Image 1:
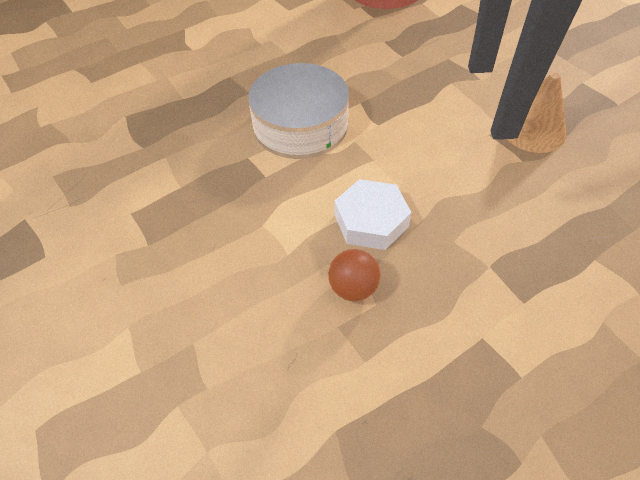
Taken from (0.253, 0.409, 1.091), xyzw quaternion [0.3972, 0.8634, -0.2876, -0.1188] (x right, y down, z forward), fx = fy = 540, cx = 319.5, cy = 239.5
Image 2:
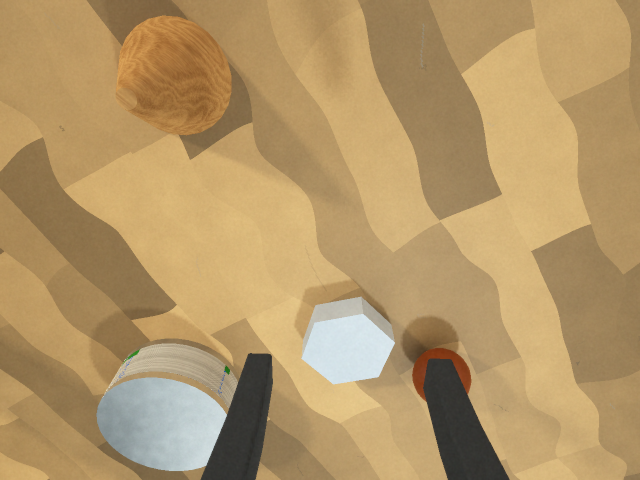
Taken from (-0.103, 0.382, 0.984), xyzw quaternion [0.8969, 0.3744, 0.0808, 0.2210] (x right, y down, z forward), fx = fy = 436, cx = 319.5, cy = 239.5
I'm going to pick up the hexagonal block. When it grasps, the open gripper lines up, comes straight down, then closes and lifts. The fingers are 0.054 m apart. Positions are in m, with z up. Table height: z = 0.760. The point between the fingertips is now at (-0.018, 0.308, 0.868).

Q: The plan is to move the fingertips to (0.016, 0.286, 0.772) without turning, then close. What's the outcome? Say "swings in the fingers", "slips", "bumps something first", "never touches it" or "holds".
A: slips
